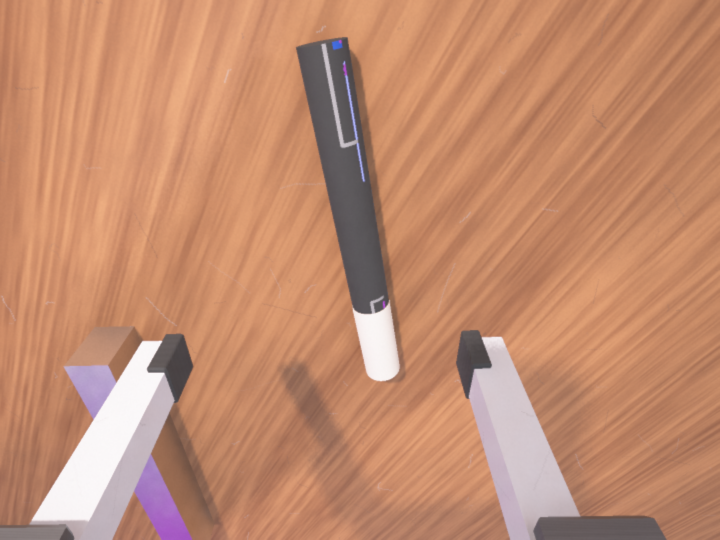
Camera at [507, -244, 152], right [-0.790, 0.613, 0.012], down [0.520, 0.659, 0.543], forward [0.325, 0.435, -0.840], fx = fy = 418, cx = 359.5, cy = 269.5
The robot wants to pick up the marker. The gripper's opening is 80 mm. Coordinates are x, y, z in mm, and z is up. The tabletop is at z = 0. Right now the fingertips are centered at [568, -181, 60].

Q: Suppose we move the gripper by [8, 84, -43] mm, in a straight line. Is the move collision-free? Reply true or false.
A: true

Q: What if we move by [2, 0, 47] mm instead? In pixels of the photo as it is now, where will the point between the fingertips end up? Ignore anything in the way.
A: [301, 512]

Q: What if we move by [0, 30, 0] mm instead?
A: [382, 400]

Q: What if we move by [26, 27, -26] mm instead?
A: [322, 371]
